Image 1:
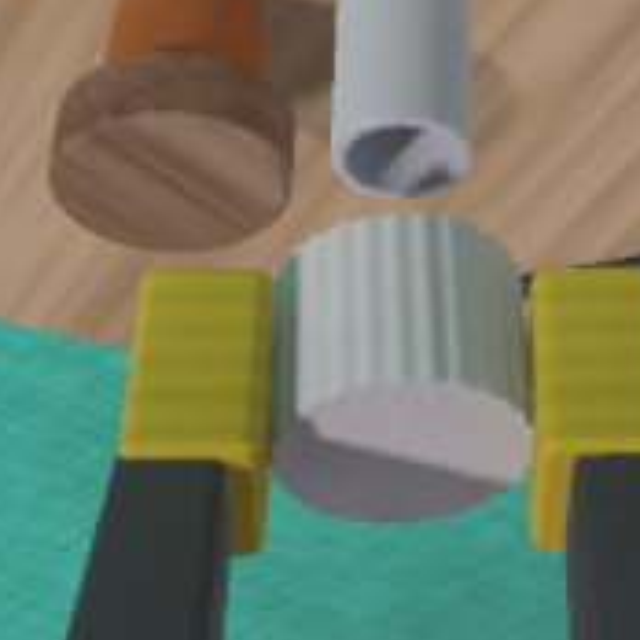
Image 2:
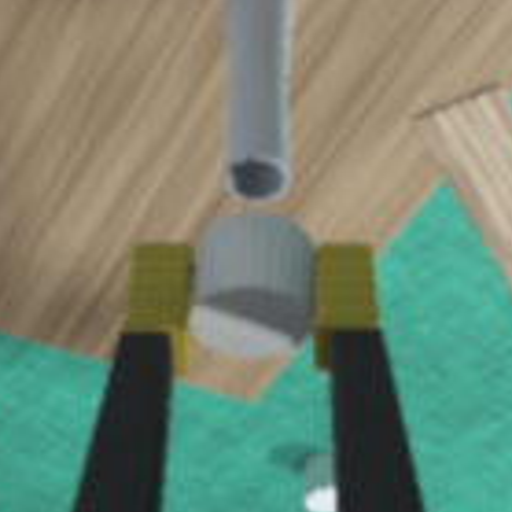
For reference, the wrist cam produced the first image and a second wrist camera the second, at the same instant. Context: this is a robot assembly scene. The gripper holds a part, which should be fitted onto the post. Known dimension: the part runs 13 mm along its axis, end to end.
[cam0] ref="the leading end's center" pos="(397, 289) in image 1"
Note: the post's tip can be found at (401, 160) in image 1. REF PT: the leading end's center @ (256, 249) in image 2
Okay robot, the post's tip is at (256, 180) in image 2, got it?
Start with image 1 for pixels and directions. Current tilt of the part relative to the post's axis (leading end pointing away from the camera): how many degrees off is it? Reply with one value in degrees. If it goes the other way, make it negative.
4
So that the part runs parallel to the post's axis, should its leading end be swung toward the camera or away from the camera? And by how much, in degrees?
toward, 4°
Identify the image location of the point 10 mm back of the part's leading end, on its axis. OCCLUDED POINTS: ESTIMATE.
(402, 413)
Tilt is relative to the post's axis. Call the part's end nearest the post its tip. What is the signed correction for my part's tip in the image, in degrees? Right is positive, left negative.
3°
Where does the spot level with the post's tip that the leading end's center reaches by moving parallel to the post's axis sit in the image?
(400, 143)
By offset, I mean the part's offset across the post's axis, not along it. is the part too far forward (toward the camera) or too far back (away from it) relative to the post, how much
too far forward, 2.2 mm
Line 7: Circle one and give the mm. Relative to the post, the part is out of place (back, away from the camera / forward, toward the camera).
Forward, toward the camera, 2.2 mm
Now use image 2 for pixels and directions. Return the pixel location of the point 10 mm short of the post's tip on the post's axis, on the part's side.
(256, 225)
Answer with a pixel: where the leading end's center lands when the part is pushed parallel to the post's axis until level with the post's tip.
(257, 189)
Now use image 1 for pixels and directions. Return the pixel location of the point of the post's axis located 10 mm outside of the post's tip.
(399, 274)
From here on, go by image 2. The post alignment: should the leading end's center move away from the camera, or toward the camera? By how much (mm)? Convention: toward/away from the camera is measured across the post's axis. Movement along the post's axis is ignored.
toward, 2.2 mm
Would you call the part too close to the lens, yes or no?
No
